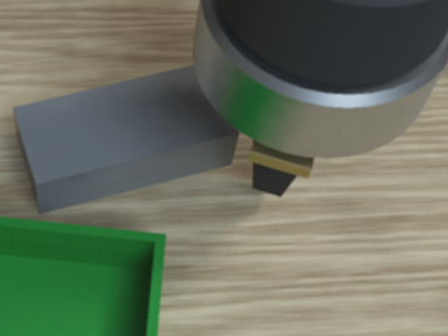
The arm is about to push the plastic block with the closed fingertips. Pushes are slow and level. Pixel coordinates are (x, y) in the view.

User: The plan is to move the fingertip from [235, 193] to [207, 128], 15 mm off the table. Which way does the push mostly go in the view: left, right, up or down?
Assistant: up

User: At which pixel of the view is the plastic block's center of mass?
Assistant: [124, 136]

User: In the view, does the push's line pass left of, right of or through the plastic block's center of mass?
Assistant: Right of it

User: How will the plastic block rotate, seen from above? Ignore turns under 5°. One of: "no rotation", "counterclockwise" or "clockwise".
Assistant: counterclockwise
